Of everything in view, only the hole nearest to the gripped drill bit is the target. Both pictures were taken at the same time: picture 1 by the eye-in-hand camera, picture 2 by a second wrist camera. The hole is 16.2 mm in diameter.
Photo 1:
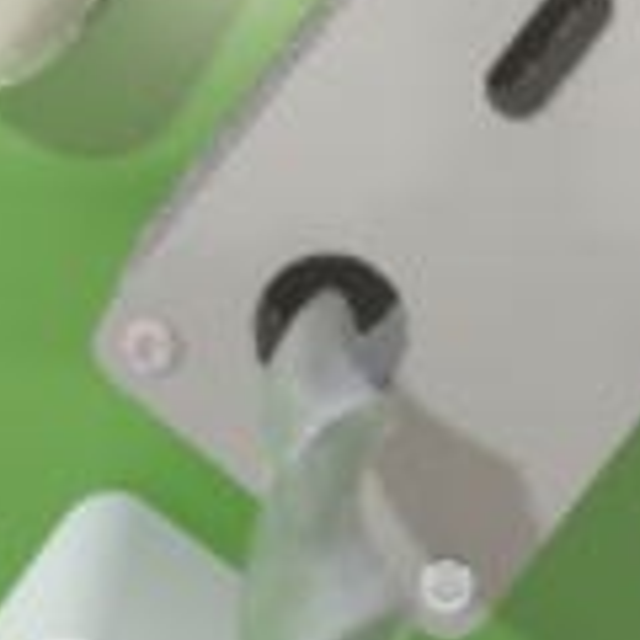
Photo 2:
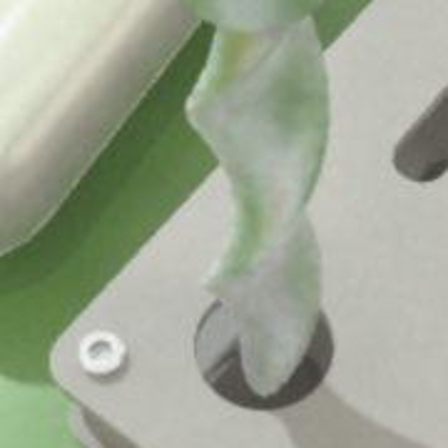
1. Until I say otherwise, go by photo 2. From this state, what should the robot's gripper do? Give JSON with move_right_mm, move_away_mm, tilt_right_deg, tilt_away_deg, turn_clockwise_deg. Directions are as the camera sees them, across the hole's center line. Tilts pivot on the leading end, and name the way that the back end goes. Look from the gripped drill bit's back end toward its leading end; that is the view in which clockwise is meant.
{"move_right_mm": 0.0, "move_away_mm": 1.1, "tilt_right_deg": 0, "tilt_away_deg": 0, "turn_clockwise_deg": 0}
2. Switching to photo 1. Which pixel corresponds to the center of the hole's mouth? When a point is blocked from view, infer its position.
[330, 331]
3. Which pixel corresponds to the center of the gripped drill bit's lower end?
[330, 349]
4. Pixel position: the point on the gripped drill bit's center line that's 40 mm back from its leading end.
[328, 557]
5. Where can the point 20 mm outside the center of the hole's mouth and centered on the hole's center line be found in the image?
[329, 415]
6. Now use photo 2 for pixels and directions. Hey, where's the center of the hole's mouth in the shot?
[264, 344]
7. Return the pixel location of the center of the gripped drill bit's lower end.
[264, 345]
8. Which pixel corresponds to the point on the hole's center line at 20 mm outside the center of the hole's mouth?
[261, 261]
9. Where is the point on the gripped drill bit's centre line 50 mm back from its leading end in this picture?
[257, 91]
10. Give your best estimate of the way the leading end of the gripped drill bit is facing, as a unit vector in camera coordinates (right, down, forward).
[0.00, 0.57, 0.82]
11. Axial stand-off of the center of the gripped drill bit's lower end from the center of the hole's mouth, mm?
2.1 mm
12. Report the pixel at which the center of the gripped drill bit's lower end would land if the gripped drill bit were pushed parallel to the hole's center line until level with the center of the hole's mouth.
[264, 352]
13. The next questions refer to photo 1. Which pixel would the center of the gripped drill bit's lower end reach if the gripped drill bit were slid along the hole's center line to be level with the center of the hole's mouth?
[330, 342]
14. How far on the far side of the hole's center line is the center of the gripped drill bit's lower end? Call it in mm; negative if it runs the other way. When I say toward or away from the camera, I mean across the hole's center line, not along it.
1.1
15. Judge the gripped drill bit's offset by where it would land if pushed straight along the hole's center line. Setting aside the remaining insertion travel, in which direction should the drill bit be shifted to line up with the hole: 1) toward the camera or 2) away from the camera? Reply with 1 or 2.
1
